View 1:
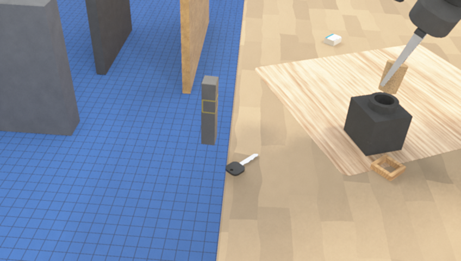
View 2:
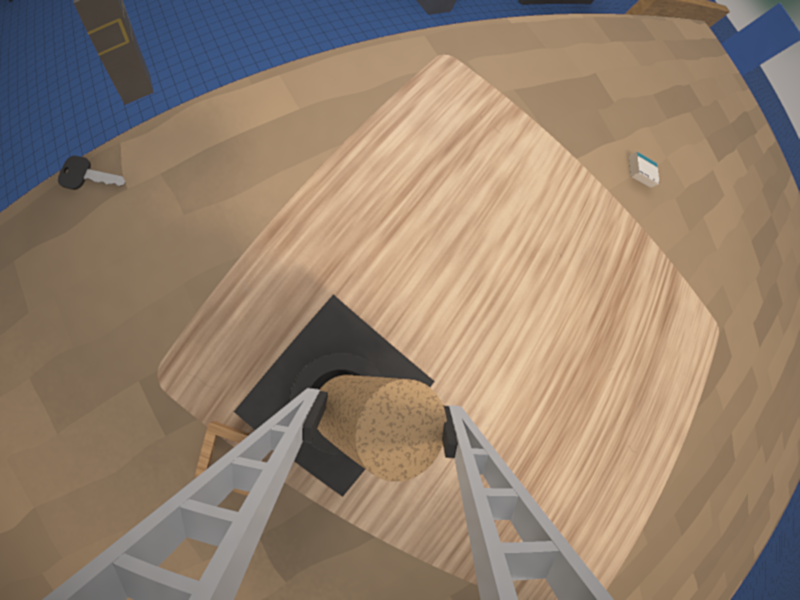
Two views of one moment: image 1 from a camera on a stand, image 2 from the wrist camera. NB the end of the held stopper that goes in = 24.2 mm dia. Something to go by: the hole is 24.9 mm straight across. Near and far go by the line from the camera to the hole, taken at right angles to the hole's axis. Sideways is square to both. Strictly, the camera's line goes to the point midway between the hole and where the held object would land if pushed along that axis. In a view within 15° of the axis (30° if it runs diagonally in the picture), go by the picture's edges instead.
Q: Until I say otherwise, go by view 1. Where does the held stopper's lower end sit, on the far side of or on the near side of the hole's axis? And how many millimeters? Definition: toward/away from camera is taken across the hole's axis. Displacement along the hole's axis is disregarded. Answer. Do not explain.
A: 0 mm

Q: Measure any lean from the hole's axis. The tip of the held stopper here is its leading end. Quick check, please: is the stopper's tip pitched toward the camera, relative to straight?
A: Yes

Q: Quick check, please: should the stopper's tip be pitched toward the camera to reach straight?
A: No

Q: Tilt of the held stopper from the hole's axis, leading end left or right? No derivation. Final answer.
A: left

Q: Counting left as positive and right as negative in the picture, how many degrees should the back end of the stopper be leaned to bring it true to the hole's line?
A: 5°
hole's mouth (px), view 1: x=384, y=99
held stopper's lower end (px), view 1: x=387, y=90
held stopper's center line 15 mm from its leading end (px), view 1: x=391, y=79
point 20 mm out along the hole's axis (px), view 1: x=388, y=85
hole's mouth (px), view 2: x=341, y=404
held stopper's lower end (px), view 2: x=346, y=409
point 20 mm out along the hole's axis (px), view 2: x=349, y=411
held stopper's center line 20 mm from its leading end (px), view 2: x=374, y=420
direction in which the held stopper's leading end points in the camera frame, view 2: [-0.51, 0.09, 0.86]
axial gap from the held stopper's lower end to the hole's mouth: 13 mm
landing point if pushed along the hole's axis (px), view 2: x=341, y=405
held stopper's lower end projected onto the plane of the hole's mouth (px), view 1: x=384, y=99

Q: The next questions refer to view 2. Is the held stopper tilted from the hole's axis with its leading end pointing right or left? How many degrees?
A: left, 16°
